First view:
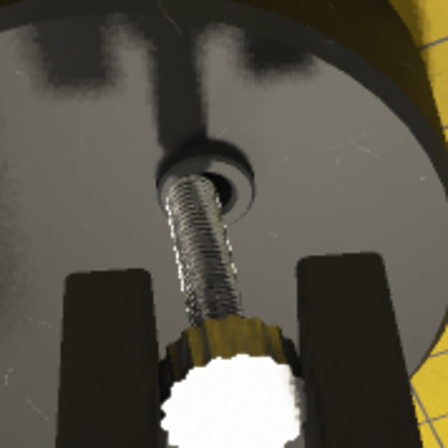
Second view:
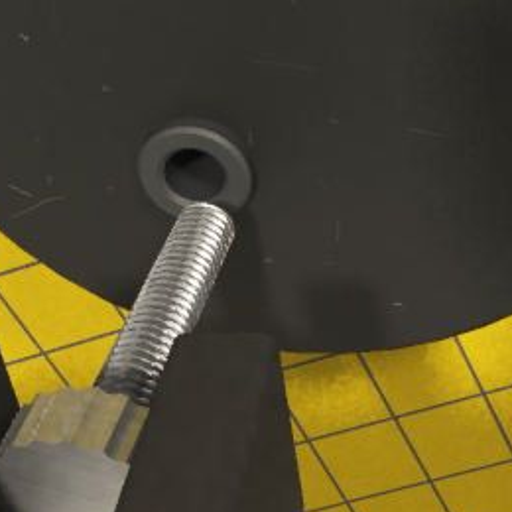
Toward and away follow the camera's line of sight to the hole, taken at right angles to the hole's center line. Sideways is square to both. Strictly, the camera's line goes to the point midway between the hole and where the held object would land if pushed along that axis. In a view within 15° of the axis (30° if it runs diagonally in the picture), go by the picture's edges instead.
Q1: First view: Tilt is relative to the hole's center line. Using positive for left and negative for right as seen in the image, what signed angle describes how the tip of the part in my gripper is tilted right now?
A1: 5°
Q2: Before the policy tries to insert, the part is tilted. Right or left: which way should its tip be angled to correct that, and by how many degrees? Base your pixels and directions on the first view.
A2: Right, 5 degrees
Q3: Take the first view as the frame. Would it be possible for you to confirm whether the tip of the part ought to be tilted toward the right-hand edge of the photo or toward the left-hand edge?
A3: It ought to be tilted toward the right-hand edge.
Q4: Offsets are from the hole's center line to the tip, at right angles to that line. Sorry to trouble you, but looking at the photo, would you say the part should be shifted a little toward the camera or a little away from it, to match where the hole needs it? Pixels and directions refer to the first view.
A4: away
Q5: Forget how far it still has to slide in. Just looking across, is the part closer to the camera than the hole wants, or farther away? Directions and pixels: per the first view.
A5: closer
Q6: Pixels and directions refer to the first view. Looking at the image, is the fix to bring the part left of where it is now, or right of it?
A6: The fix is to bring it right.
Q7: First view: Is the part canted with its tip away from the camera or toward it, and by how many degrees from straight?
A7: Tip away from the camera, 5°
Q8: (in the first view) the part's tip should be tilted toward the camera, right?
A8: yes
